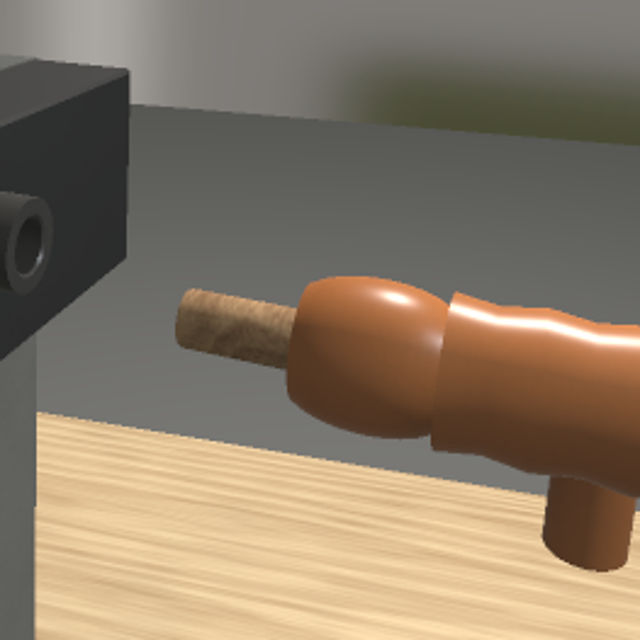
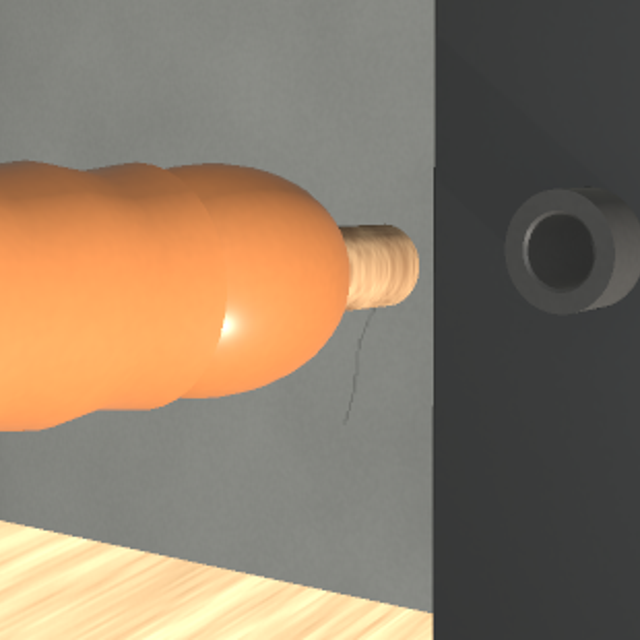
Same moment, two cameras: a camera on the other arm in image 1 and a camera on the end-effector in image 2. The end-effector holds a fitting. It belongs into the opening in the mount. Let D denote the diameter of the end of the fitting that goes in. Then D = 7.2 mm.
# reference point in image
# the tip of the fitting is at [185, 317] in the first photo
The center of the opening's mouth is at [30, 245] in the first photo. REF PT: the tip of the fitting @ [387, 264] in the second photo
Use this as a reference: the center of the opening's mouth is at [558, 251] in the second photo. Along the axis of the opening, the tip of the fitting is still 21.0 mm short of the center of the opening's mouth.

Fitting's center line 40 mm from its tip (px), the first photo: [540, 390]
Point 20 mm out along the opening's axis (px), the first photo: [179, 271]
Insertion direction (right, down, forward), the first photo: [-0.92, -0.11, 0.37]
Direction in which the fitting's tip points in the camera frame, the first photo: [-0.91, -0.12, 0.39]
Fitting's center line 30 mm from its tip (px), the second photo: [136, 285]
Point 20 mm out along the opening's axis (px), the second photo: [448, 266]
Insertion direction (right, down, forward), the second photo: [0.52, 0.00, 0.85]
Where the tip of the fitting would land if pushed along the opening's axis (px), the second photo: [508, 250]
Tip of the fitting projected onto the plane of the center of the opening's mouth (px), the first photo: [30, 287]
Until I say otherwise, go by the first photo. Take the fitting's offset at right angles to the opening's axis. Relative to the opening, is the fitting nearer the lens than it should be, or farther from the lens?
Farther
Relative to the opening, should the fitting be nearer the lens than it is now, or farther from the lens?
Nearer
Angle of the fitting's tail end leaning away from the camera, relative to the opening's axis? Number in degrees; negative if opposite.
-1
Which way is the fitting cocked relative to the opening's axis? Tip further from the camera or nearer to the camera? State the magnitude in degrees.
Further, 1 degree
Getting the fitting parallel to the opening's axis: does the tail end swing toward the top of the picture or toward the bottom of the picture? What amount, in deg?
Up, 1 degree
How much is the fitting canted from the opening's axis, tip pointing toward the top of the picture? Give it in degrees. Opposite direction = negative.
+1
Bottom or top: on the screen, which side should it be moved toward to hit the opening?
top
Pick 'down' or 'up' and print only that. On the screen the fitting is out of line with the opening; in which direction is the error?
down
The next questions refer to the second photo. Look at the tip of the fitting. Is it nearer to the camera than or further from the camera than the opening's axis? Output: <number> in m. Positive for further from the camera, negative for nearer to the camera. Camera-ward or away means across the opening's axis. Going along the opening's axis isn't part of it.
+0.0057
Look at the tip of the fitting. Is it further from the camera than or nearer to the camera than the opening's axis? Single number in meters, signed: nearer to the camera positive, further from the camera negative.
-0.0057
